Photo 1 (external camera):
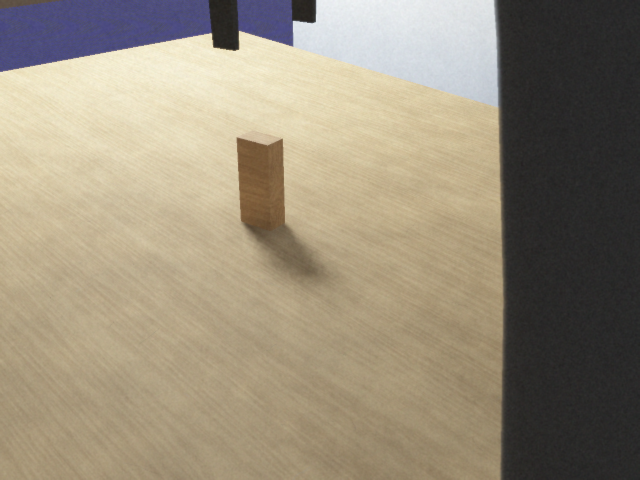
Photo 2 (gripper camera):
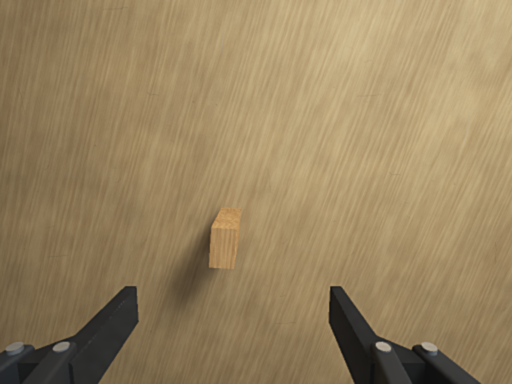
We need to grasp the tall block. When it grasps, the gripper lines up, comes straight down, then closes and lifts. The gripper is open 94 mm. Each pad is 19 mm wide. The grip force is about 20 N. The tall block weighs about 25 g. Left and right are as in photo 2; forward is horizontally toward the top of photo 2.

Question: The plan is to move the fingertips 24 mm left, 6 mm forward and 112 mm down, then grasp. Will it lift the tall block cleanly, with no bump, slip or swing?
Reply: Yes

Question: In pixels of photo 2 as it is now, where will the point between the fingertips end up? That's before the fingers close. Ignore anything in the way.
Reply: (214, 229)

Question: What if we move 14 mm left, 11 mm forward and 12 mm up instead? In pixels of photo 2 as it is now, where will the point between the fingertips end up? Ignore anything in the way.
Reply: (199, 296)

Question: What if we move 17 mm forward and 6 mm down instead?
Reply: (234, 267)

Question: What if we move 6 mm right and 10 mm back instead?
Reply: (245, 322)

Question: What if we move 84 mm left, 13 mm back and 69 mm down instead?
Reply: (125, 271)

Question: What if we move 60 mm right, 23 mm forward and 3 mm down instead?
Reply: (354, 257)

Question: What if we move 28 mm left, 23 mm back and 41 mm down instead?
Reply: (194, 304)

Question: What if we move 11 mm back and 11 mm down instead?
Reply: (235, 311)
